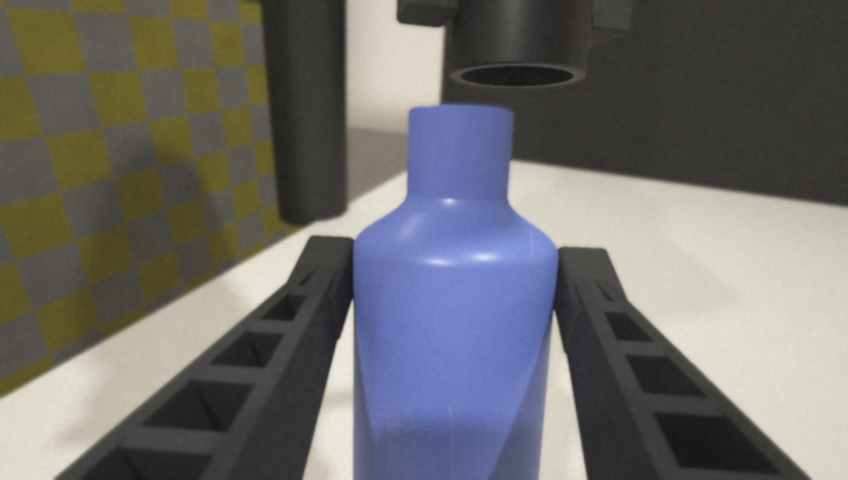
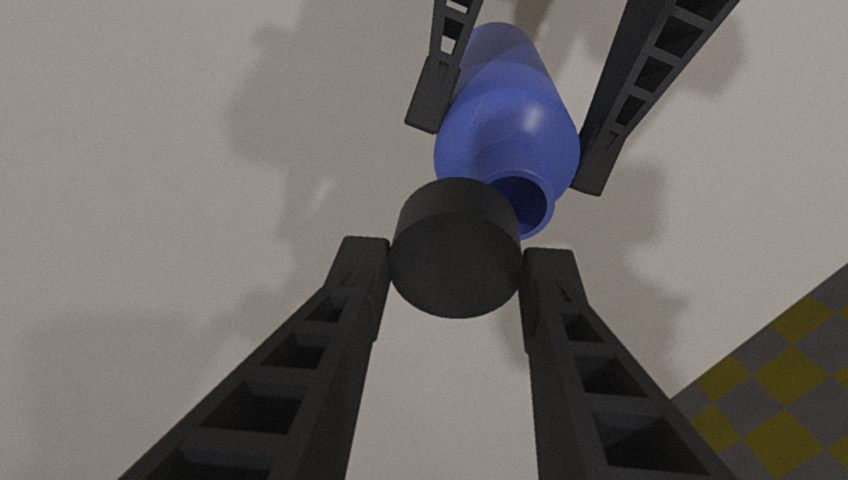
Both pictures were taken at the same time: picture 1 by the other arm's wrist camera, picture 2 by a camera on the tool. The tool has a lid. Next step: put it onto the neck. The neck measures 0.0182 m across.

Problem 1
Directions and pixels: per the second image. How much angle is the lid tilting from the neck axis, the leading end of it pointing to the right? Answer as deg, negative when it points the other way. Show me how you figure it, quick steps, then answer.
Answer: Leading end at (457, 229)
10 mm back along its center line: (455, 259)
If it were straight, that would be at (455, 259)
The difference has a component of 0.0 px to the left
At about 5.41 px/mm, that's 0.0 / 5.41 = 0.0 mm
Its back end leans asin(0.0 / 10) = 0° that way
Answer: 0
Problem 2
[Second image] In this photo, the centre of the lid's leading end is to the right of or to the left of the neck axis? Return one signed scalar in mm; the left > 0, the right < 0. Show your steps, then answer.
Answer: Leading end at (457, 229), neck at (511, 207)
Gap along the axis ≈ 6.7 mm
Pushed straight on, it lands at (458, 212)
Its miss has a component of 52.9 px to the left
Scale that way ≈ 4.73 px/mm
Offset = 52.9 / 4.73 = 11.2 mm
Answer: 11.2
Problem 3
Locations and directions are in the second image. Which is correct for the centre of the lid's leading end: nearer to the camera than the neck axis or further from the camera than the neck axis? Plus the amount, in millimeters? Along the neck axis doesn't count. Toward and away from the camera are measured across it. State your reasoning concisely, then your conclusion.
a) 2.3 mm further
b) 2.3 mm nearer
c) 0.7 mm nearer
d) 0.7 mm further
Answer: The second image: leading end at (457, 229), neck at (511, 207)
The first image: leading end at (515, 77), neck at (460, 110)
Let g be the gap along the axis, d the offset away from the second image's camera, and s the offset to the right in the second image
s ≈ -11.2 mm
In the second image it looks 3.0 mm out along the axis: 0.52 g + 0.85 d + 0.1 s = 3.0
In the first image it looks 6.1 mm out along the axis: 0.99 g - 0.09 d + 0.05 s = 6.1
Solving: g = 6.8 mm, d = 0.7 mm
Answer: d
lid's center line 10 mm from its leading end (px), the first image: (519, 18)
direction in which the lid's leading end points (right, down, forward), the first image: [-0.03, 0.98, 0.18]
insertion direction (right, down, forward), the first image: [-0.03, 0.98, 0.18]
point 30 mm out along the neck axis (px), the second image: (523, 306)
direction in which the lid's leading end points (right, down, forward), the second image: [0.10, -0.57, 0.82]
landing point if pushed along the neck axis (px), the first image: (513, 115)
